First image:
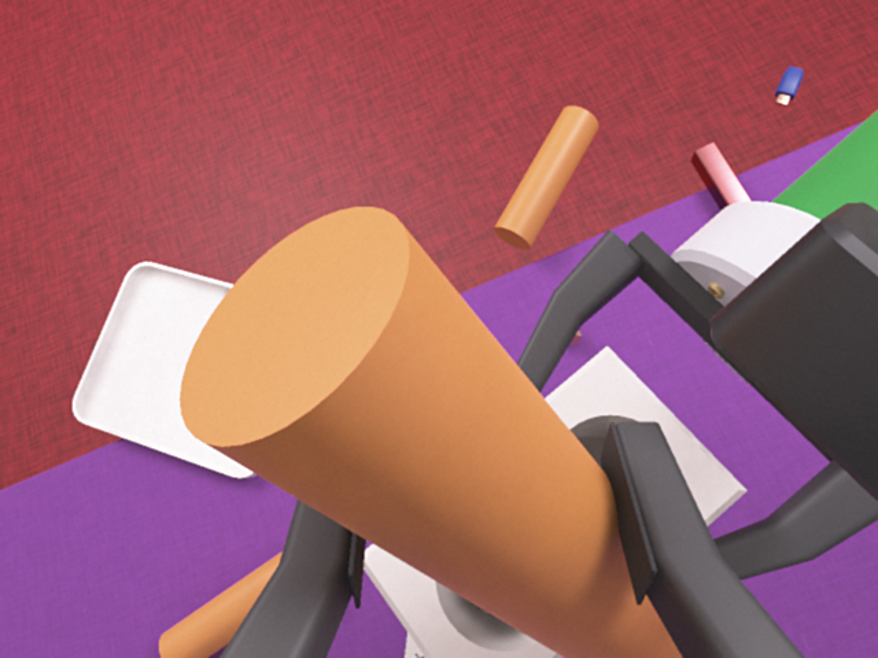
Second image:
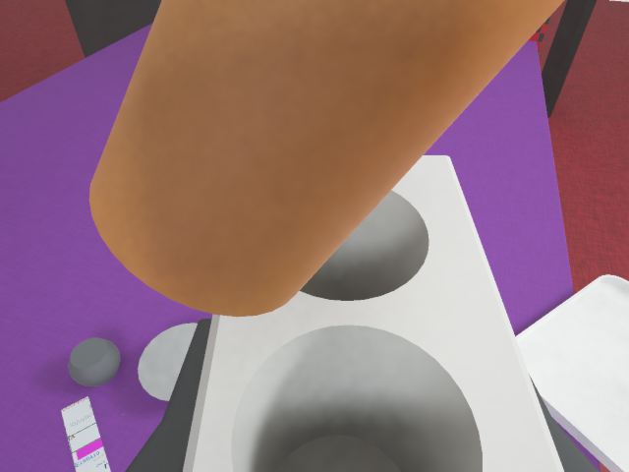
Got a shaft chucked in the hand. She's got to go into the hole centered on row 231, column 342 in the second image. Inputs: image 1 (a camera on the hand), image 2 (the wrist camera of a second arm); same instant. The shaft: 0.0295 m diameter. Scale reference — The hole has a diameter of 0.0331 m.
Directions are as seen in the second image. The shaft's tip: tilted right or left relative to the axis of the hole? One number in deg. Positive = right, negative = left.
-34

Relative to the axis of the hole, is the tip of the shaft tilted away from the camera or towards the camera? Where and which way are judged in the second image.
Towards

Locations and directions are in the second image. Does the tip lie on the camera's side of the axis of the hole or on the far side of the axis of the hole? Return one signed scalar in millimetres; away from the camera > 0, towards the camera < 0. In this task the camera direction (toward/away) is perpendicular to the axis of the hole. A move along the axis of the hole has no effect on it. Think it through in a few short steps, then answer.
Tip at (211, 221), hole at (342, 231)
Gap along the axis ≈ 20.2 mm
Pushed straight in, it lands at (232, 309)
Its miss has a component of 70.8 px towards the camera
Scale that way ≈ 4.27 px/mm
Offset = 70.8 / 4.27 = 16.6 mm
Final answer: -16.6

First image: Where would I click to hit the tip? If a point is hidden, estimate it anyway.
(623, 607)

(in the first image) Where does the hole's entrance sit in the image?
(501, 578)

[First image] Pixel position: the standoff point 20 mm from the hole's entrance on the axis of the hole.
(498, 587)

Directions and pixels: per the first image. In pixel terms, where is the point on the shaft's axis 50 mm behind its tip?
(521, 517)

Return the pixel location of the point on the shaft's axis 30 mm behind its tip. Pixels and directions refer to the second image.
(344, 11)

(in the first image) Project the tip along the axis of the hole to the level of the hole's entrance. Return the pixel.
(609, 594)

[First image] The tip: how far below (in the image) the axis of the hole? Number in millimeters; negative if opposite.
3.4
